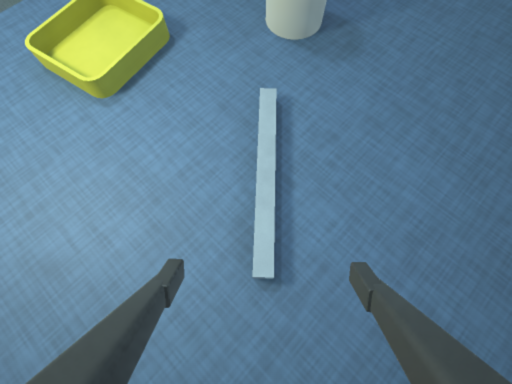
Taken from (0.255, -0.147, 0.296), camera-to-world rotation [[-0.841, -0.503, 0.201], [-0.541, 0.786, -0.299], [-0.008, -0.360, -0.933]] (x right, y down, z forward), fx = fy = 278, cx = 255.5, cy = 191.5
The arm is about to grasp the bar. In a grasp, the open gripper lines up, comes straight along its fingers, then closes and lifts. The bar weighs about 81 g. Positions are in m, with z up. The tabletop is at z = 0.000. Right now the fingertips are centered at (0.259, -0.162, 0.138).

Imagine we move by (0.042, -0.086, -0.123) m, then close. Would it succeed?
Yes

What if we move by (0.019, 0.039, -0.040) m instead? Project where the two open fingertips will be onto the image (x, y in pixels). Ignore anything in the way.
(140, 309) and (278, 312)

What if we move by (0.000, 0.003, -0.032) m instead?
(194, 277) and (332, 279)
